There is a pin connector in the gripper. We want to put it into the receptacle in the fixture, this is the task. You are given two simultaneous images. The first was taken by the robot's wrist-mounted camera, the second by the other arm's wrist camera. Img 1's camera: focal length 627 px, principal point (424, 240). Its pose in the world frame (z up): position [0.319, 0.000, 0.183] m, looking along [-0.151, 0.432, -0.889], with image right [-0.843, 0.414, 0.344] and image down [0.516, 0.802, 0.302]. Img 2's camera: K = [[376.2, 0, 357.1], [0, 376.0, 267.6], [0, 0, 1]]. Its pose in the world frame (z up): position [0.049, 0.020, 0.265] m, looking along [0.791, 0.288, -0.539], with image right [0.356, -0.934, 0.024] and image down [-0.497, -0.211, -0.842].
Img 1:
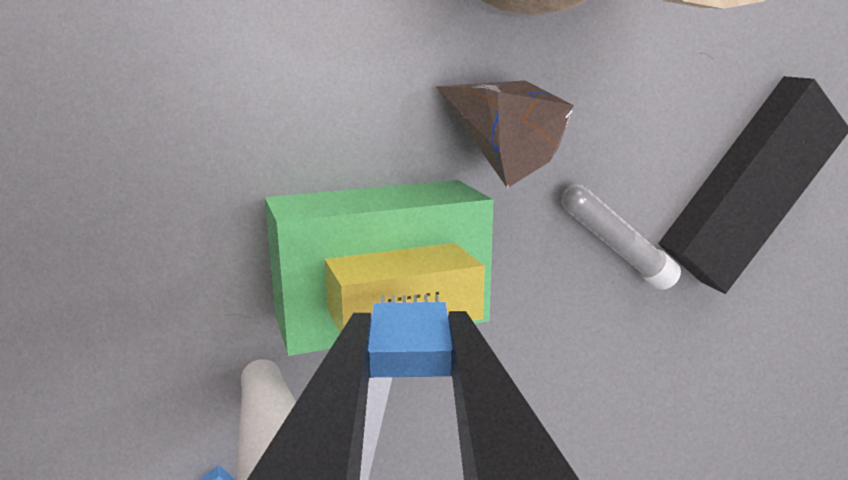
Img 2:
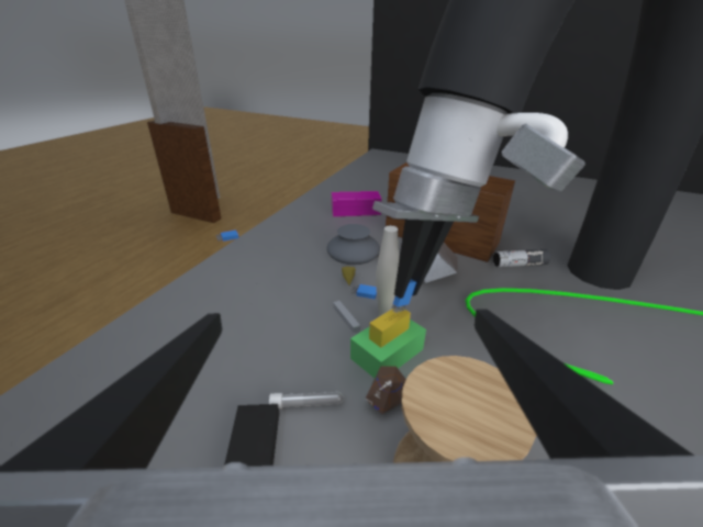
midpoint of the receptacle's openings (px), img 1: (413, 302)
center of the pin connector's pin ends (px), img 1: (409, 301)
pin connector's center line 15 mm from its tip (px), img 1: (410, 330)
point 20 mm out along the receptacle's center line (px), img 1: (443, 336)
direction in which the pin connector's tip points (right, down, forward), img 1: [-0.03, -0.33, 0.95]
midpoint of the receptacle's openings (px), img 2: (391, 317)
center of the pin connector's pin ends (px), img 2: (398, 311)
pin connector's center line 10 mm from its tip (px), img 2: (401, 301)
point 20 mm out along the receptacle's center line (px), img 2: (393, 299)
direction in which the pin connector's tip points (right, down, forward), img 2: [-0.25, 0.91, 0.32]
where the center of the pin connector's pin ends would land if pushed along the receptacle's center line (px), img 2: (397, 318)
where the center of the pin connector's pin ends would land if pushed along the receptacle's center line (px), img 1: (399, 288)

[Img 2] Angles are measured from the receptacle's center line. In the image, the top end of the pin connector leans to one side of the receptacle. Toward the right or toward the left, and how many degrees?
Toward the right, 11.3°

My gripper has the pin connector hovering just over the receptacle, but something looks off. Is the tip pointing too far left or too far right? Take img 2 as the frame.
Too far left.

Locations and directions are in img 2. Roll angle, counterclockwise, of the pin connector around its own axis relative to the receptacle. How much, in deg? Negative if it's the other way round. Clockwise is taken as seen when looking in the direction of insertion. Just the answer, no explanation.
0.0

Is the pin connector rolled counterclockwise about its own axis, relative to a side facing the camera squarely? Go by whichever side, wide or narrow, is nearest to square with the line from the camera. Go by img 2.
no

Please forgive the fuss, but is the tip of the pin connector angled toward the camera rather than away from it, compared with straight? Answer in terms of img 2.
Yes

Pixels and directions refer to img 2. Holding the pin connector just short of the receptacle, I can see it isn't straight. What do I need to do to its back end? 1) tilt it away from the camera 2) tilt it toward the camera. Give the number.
2

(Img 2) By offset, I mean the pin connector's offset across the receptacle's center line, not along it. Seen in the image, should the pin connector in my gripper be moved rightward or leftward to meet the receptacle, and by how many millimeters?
Leftward, 6 mm

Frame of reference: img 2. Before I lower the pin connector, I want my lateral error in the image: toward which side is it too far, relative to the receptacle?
The right.
